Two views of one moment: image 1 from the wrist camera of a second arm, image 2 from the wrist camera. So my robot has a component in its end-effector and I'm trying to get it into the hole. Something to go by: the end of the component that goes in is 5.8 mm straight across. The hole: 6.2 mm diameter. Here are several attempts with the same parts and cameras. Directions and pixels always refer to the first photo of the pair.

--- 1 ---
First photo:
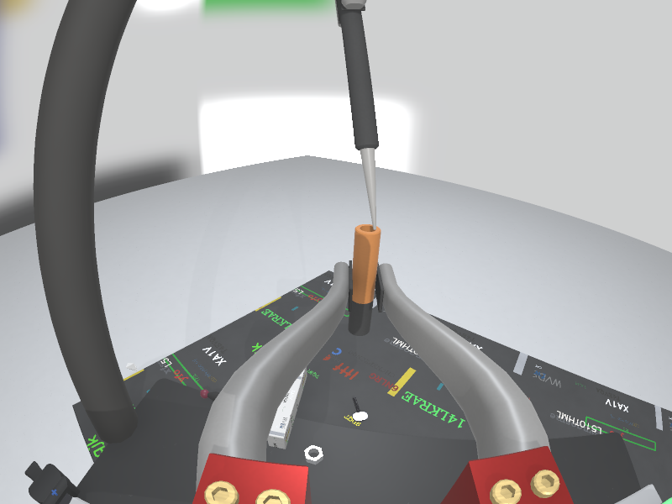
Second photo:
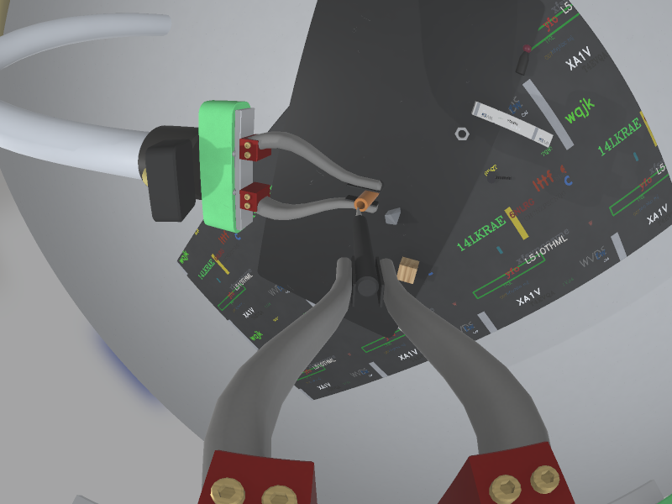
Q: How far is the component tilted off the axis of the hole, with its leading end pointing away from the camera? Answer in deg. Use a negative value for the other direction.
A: -18
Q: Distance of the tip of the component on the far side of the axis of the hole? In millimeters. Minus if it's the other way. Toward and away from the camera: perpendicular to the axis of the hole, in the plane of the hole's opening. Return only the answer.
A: -1
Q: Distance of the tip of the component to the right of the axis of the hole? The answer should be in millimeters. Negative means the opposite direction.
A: 3
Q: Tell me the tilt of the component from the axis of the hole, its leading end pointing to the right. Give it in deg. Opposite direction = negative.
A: 10

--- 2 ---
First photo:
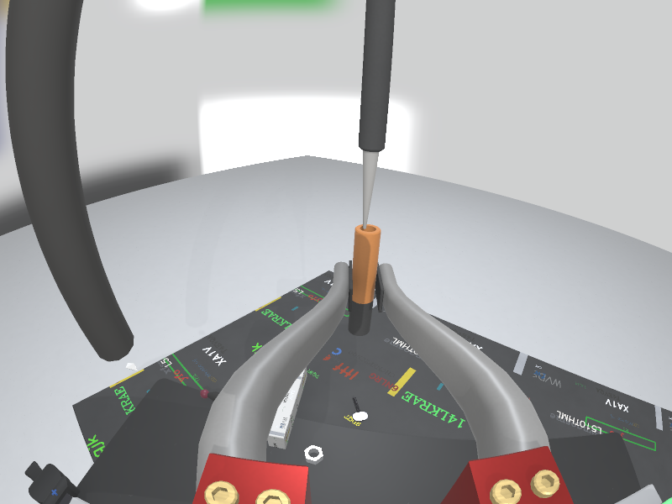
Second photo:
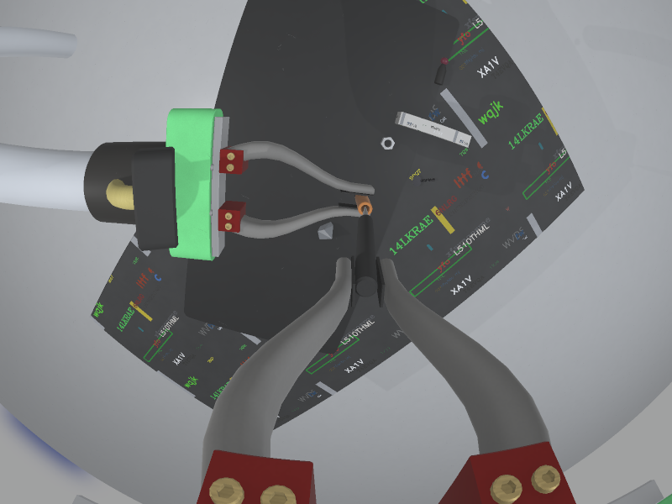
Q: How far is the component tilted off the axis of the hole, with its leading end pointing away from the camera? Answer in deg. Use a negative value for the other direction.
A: 5
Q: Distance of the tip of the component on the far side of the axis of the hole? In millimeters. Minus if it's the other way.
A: 0
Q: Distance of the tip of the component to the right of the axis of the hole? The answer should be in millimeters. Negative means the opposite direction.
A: -1
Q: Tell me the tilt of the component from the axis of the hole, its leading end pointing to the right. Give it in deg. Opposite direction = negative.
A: -1

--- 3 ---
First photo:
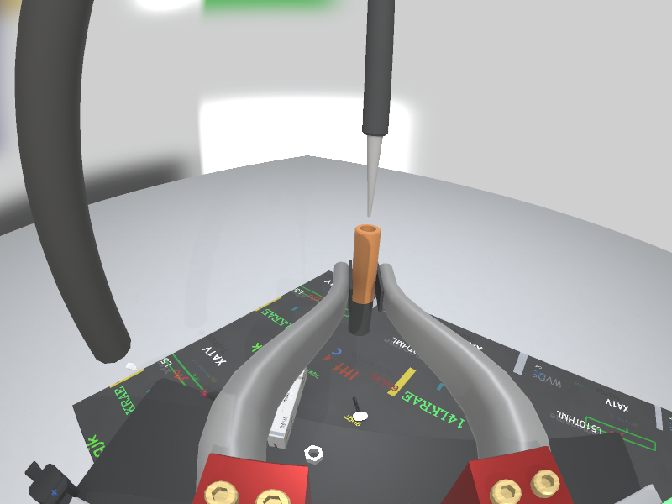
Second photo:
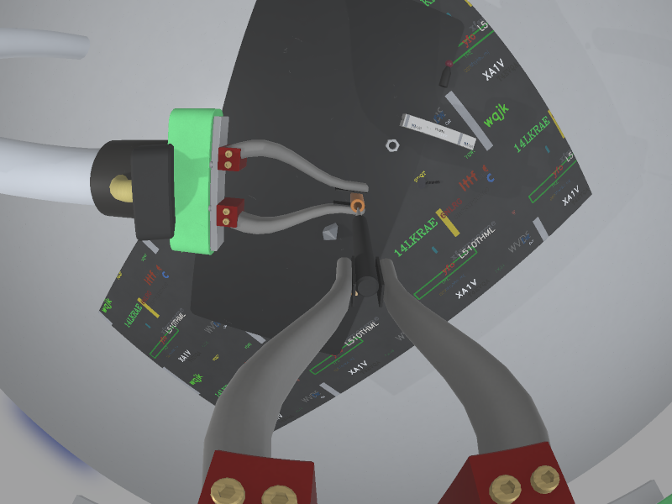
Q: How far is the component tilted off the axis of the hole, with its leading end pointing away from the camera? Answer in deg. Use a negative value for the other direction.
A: 0
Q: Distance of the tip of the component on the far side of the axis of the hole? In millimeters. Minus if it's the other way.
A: 0
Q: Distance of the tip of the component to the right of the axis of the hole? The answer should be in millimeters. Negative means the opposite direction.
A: 0
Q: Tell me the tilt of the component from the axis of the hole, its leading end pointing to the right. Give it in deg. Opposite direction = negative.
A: 0
